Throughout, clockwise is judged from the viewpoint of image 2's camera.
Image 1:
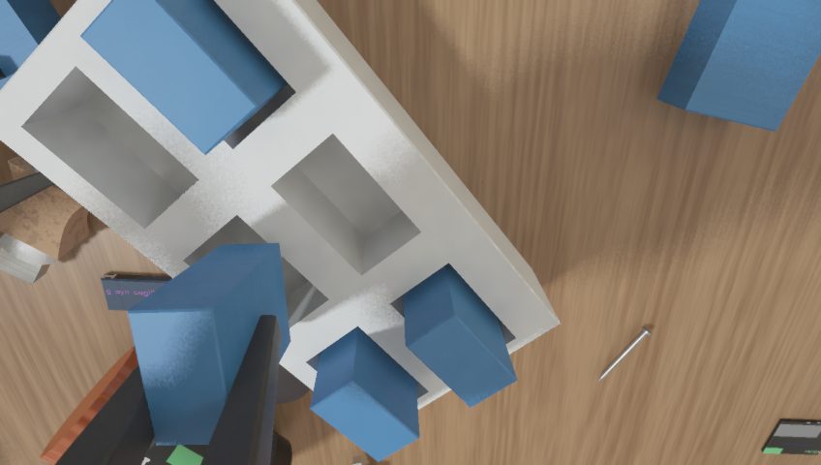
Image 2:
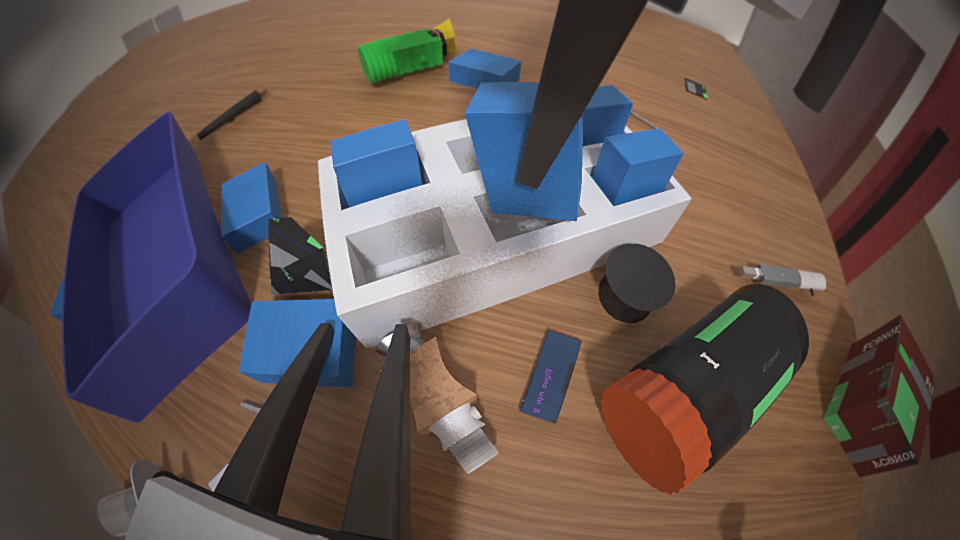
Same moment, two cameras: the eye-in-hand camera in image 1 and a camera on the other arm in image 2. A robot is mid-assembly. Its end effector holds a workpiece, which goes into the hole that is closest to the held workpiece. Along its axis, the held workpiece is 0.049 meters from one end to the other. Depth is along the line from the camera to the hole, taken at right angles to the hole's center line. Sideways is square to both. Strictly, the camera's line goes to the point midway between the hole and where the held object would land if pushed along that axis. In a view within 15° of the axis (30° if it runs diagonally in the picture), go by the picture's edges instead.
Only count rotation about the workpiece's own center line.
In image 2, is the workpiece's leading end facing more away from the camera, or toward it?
Away
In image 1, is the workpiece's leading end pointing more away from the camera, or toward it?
Away
